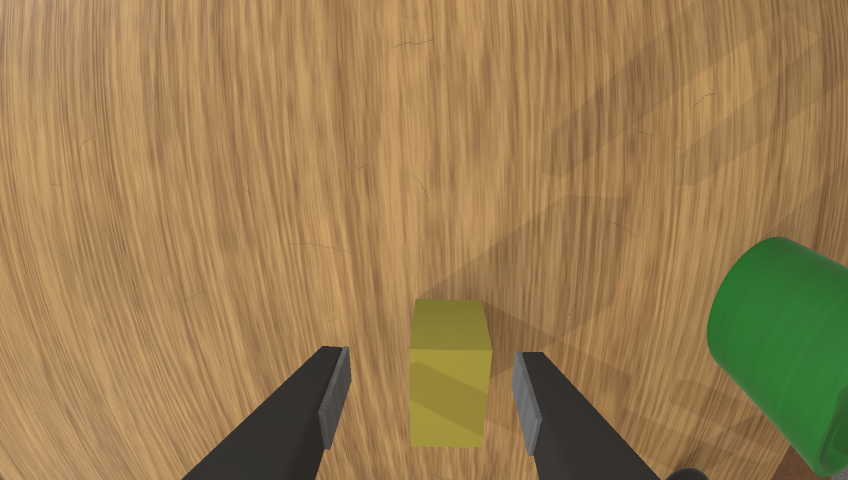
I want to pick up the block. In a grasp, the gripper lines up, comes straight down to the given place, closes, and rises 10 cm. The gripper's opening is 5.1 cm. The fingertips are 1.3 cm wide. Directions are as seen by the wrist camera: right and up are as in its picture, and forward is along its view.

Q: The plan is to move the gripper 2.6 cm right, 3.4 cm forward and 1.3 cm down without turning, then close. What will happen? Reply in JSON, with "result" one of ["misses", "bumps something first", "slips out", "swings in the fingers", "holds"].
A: {"result": "bumps something first"}

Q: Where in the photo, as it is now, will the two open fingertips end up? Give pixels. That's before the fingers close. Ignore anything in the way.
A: [432, 371] and [557, 371]

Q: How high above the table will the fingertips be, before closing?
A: 2.1 cm

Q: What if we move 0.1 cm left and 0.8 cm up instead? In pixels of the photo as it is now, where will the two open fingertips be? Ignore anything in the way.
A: [345, 340] and [509, 344]

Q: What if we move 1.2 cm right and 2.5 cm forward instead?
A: [394, 344] and [530, 346]
